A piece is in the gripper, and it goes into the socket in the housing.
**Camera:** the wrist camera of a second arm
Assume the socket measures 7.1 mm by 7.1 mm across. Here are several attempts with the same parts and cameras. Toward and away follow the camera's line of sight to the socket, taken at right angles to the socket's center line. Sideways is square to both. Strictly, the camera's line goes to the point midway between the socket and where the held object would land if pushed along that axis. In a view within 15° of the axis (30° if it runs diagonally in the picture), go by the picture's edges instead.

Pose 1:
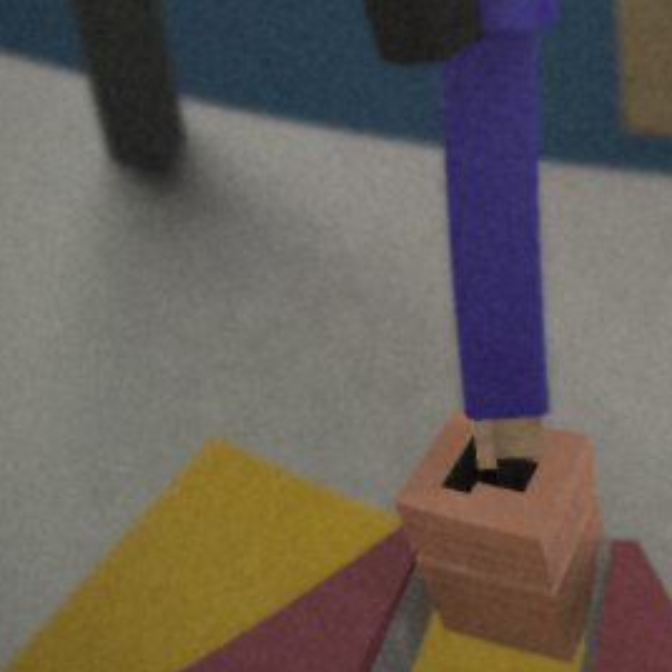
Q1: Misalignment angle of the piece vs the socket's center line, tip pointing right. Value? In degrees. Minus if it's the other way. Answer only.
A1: -5
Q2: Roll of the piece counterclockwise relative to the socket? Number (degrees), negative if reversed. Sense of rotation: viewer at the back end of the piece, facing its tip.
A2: 29
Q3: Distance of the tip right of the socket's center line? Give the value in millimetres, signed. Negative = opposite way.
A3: 1.8
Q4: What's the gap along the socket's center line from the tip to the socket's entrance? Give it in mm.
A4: 0.6 mm

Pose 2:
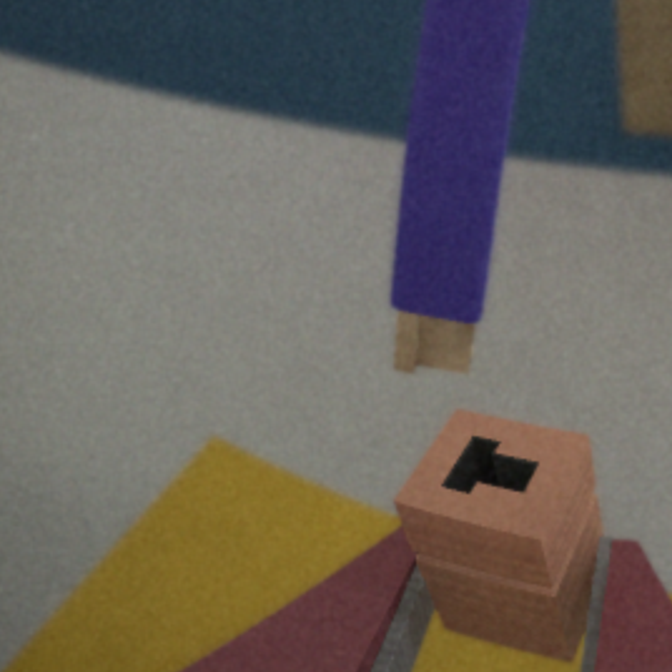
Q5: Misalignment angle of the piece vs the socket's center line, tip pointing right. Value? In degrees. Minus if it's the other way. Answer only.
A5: -15
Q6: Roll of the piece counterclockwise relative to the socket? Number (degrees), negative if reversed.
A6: 20
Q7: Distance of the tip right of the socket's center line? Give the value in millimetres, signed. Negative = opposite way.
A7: -2.9
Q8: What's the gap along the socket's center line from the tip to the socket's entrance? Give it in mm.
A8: 12.6 mm

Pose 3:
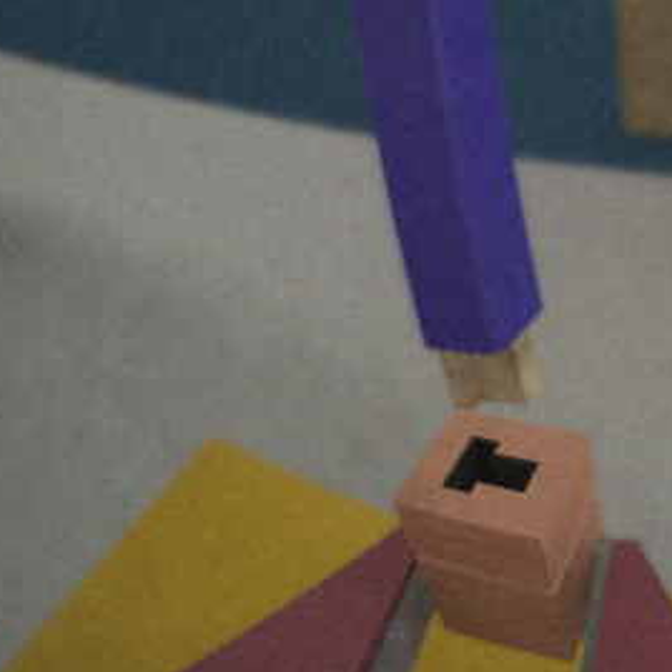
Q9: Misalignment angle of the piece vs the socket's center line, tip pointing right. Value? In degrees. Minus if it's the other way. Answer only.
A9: 3
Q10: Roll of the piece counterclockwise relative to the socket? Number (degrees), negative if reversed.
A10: -2
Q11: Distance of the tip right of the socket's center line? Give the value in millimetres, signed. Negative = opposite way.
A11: 2.2
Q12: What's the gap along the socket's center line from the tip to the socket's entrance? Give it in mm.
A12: 10.3 mm

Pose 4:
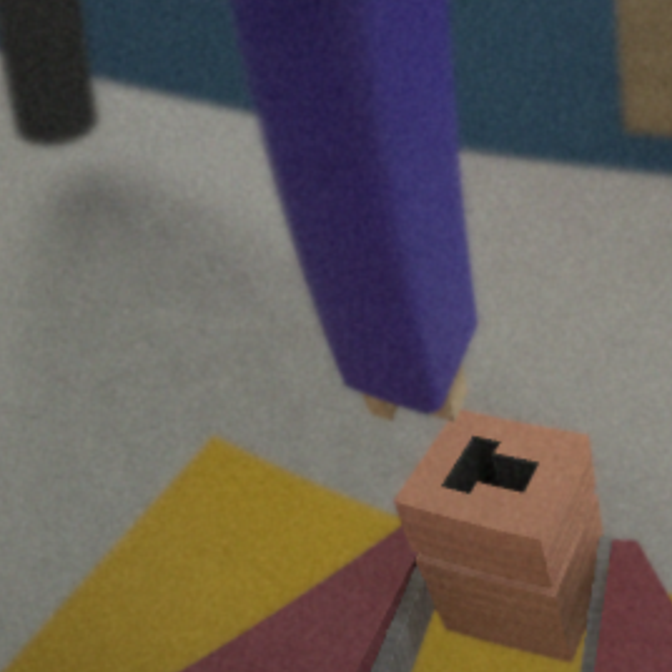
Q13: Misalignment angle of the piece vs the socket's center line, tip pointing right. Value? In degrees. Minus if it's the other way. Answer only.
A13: 0
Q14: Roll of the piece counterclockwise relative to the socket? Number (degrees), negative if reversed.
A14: 3
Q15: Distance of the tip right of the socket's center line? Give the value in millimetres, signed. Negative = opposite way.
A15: -4.3
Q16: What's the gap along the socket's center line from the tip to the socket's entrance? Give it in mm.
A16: 15.8 mm

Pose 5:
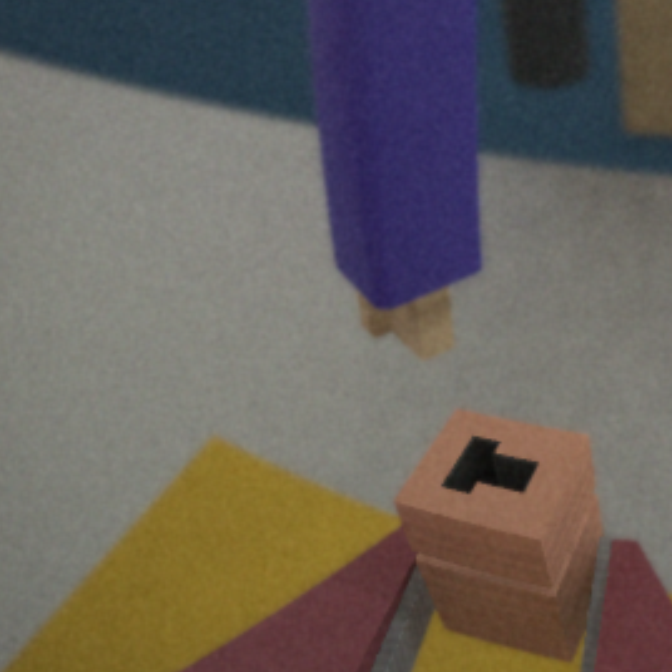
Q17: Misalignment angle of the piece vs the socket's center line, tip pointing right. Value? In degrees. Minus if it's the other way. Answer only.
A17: -4
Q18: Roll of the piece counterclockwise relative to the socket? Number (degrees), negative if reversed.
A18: -29
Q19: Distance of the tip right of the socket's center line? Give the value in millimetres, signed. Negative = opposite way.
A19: -3.8
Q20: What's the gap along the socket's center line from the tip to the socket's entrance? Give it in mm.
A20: 19.1 mm

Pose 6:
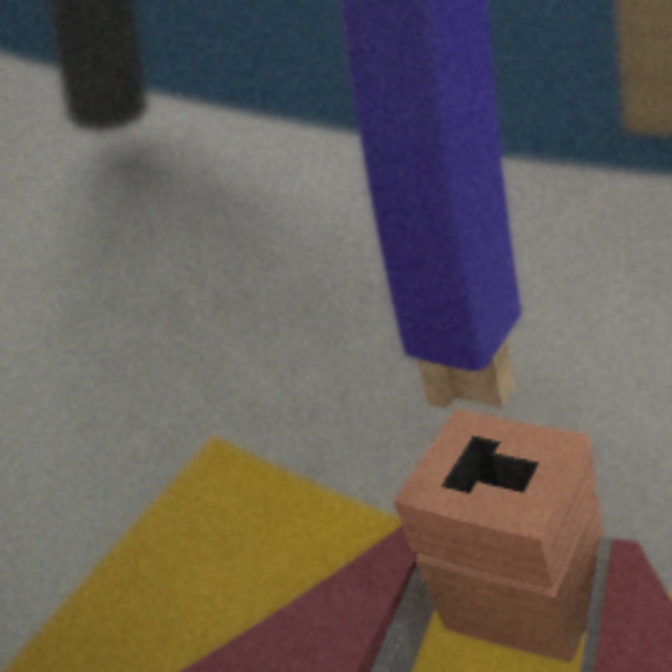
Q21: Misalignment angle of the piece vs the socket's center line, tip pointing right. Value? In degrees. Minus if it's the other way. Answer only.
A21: 0
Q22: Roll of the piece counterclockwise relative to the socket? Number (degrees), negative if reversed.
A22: 0
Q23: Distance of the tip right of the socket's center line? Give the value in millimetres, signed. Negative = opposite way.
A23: 0.0
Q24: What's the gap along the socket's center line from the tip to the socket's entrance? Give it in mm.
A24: 10.0 mm

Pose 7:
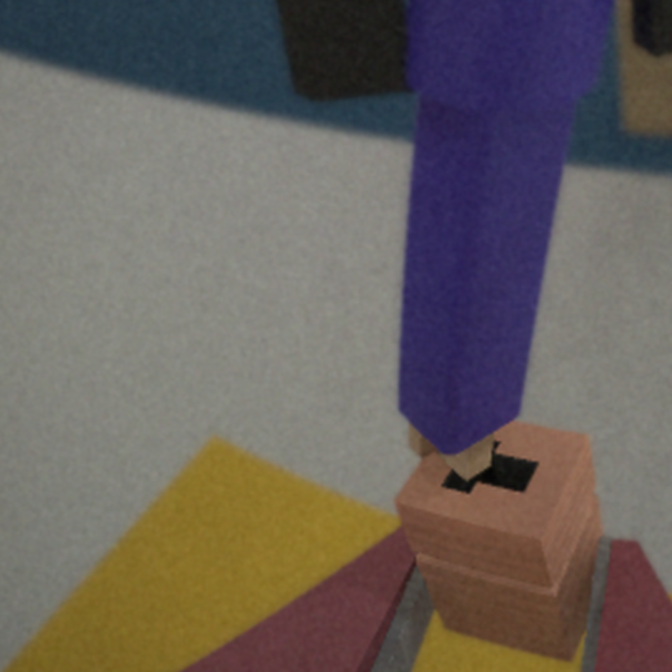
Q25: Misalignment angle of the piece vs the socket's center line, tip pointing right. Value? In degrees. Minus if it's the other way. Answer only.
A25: -12
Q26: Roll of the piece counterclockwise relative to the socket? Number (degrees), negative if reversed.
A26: -23
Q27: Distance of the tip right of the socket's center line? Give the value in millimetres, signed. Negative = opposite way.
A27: -3.2
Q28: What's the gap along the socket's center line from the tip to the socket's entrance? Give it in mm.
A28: 1.0 mm

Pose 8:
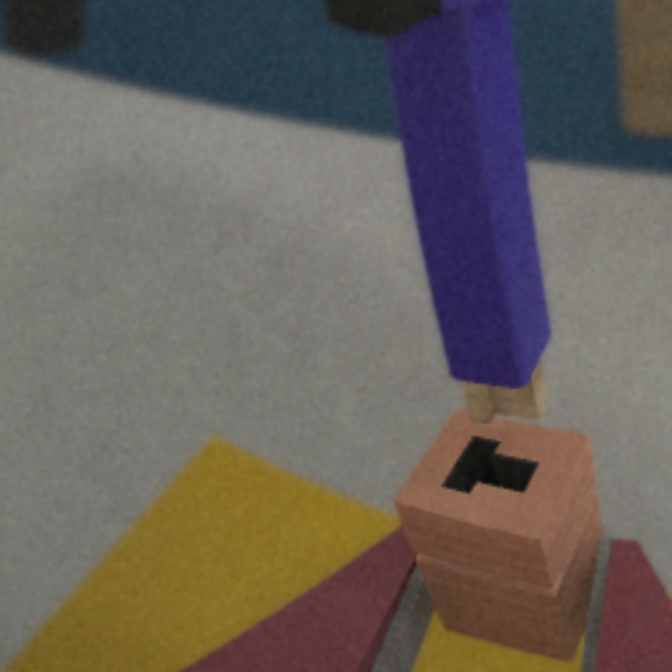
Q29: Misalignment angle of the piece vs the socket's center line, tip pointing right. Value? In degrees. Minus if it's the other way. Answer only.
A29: 1
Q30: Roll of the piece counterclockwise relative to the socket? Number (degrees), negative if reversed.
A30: 3
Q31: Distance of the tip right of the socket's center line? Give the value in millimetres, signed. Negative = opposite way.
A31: 3.0
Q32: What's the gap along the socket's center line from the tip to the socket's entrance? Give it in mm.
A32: 3.2 mm
